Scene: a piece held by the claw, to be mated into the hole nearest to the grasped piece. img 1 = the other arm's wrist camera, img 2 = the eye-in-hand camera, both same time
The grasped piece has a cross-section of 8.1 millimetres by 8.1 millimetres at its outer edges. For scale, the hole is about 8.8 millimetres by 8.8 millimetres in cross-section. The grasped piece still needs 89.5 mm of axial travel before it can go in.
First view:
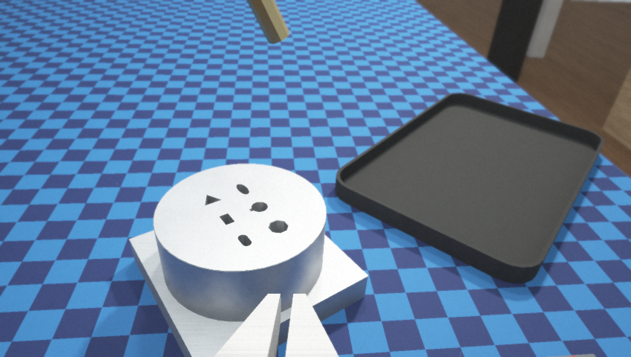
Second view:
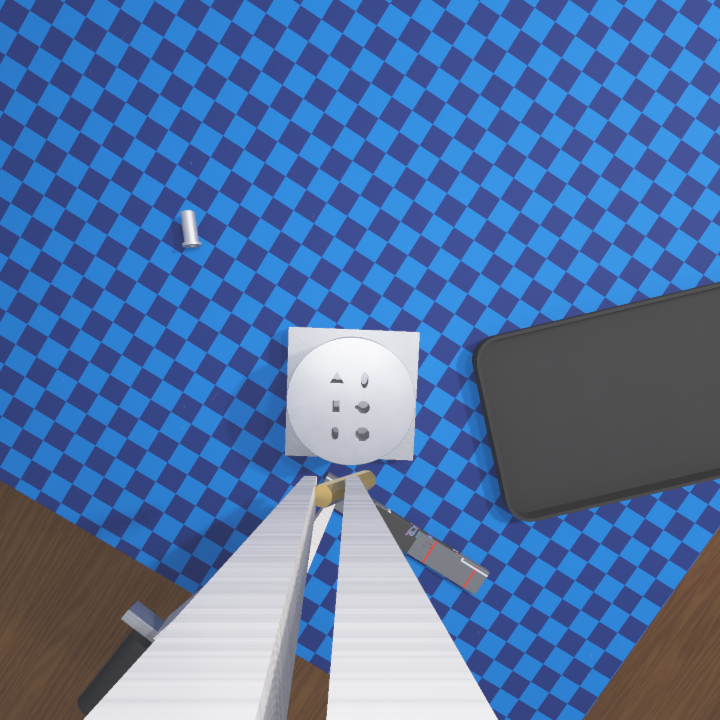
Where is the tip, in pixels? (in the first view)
[279, 37]
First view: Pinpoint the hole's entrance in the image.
[278, 226]
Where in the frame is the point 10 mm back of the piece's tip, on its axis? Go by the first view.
[266, 12]
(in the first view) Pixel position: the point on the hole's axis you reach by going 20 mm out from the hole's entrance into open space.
[278, 192]
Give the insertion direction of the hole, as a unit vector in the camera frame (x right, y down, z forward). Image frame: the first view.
[-0.05, 0.83, 0.56]
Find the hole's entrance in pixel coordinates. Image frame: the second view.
[362, 434]
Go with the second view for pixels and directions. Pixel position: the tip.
[367, 479]
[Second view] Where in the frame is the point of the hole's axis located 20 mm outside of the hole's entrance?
[362, 442]
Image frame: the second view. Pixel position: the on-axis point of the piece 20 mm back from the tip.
[348, 486]
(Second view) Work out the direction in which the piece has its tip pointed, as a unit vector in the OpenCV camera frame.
[0.40, 0.10, 0.91]
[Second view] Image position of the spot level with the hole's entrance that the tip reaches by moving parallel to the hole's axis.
[364, 432]
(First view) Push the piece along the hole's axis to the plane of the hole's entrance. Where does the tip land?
[279, 224]
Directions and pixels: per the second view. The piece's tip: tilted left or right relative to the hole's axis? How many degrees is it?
Right, 24°
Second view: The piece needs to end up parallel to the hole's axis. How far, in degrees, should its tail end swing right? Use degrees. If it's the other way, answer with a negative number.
24
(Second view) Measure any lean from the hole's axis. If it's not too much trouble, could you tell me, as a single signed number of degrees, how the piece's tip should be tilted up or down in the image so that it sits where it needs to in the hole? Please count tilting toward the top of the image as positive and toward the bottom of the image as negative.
+10°
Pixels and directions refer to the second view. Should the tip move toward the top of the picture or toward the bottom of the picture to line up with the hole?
Down
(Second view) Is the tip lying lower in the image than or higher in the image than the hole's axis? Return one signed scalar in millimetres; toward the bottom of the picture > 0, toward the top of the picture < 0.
-1.1
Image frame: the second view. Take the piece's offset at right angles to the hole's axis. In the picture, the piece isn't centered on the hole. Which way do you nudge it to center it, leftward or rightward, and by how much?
Leftward, 1.2 mm
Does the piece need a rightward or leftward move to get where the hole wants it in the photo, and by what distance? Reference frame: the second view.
Leftward, 1.2 mm
